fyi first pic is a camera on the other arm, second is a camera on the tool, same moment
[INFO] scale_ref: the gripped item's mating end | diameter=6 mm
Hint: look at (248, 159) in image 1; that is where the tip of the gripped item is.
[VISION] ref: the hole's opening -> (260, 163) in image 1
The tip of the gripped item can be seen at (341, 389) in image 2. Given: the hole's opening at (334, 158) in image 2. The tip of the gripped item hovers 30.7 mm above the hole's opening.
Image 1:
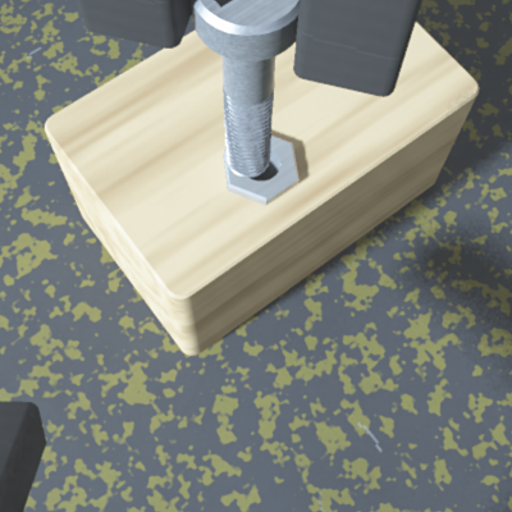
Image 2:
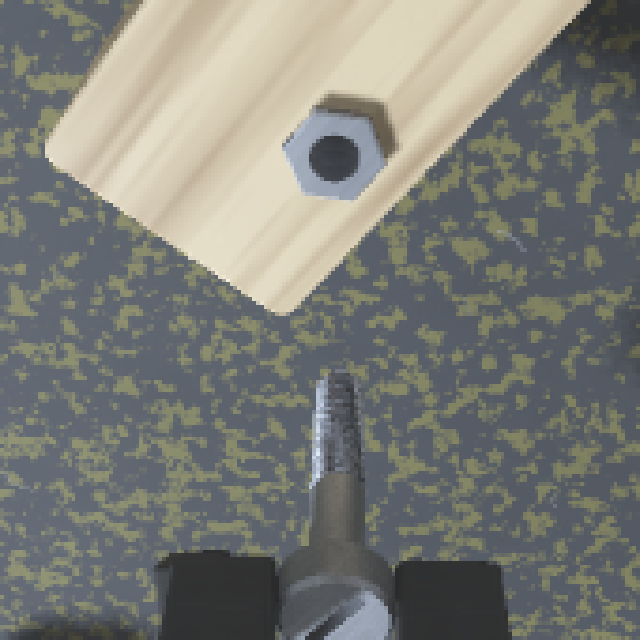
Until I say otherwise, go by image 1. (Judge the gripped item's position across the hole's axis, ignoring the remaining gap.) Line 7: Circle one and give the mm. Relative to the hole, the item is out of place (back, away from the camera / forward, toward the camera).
Forward, toward the camera, 15.9 mm
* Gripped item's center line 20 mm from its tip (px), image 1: (248, 73)
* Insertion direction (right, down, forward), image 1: [-0.03, 0.39, 0.92]
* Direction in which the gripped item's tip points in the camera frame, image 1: [-0.02, 0.38, 0.92]
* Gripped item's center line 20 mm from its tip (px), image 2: (338, 506)
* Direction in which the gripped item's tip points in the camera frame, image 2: [0.05, -0.57, 0.82]
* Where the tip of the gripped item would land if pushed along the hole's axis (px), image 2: (343, 260)
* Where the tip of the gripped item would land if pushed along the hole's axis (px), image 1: (246, 246)
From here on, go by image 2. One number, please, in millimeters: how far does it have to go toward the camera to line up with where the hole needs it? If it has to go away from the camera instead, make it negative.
+15.9 mm
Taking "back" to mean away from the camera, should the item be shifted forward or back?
forward
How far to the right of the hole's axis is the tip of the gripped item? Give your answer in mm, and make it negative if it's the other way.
1.7
